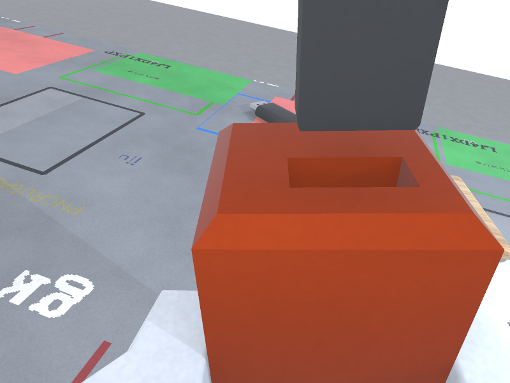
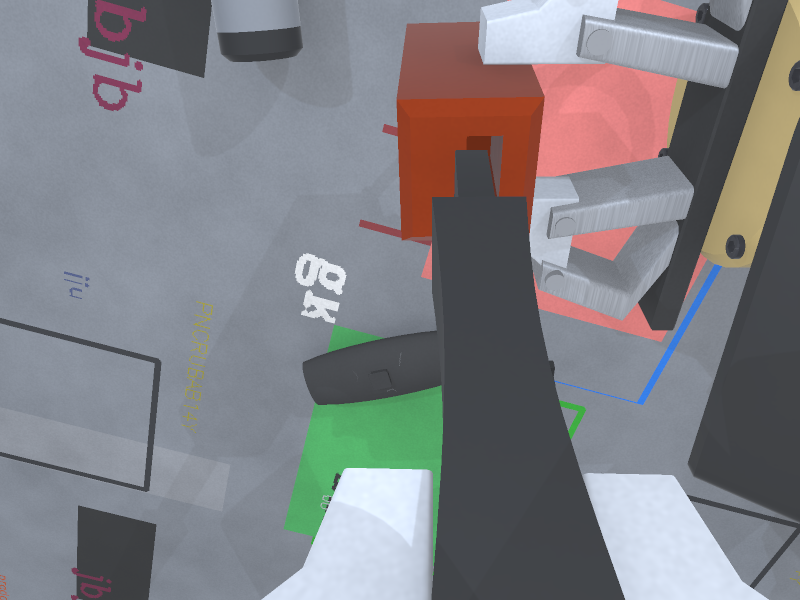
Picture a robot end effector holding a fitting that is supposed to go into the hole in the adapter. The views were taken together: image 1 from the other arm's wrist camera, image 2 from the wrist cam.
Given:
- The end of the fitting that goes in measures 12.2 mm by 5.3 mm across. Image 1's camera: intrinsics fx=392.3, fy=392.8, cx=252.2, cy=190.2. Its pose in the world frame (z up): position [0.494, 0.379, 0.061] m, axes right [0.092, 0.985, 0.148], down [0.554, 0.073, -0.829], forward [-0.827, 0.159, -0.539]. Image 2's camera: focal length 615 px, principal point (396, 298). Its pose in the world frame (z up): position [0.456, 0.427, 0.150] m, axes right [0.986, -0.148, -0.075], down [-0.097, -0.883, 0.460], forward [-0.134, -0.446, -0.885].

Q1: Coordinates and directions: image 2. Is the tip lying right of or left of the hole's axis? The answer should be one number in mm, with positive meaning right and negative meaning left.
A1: -2.5
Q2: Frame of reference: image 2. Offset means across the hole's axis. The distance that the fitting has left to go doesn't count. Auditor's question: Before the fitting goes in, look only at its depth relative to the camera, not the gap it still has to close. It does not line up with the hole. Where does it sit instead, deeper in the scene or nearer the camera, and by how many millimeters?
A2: Nearer the camera, 0.7 mm
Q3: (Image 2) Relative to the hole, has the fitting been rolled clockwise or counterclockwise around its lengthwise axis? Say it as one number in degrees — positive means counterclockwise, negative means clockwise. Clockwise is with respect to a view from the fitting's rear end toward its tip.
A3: 0
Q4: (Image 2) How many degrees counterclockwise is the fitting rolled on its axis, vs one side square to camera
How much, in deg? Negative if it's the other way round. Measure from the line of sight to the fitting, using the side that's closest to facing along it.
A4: -7
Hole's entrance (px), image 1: (349, 171)
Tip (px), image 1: (353, 120)
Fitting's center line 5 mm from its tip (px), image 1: (358, 74)
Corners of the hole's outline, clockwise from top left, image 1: (287, 157), (402, 156), (420, 186), (289, 187)
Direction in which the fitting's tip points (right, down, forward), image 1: [0.03, 0.83, 0.56]
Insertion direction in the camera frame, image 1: [0.03, 0.83, 0.56]
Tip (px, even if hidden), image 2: (469, 181)
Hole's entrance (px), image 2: (483, 171)
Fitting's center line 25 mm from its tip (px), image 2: (477, 263)
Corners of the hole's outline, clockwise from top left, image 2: (466, 136), (503, 135), (498, 203), (464, 204)
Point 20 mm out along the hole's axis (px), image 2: (491, 229)
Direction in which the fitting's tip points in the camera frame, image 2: [0.05, -0.61, 0.79]
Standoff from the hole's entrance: 4.8 mm
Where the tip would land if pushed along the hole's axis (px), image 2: (468, 169)
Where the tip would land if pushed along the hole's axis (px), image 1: (348, 159)
